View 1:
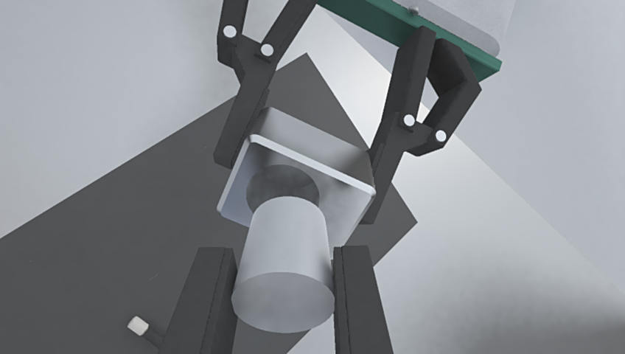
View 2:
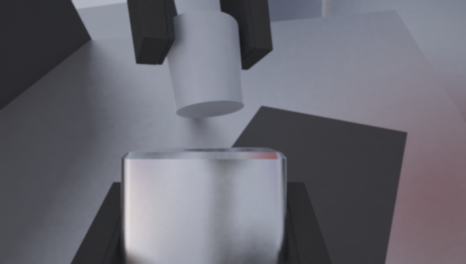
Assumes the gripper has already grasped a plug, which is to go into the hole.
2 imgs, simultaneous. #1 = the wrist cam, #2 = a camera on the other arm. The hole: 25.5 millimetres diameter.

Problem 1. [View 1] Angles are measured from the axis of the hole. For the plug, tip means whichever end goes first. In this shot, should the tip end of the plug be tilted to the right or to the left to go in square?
It should be tilted to the right.

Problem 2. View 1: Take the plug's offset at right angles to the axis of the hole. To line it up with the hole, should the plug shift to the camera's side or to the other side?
the camera's side

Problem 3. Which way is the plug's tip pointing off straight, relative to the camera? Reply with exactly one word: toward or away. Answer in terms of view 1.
toward

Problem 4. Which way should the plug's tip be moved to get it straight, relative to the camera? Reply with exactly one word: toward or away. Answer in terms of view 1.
away

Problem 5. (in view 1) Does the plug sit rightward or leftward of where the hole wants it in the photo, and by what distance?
Rightward, 3.8 mm

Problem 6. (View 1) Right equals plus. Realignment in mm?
-3.8 mm
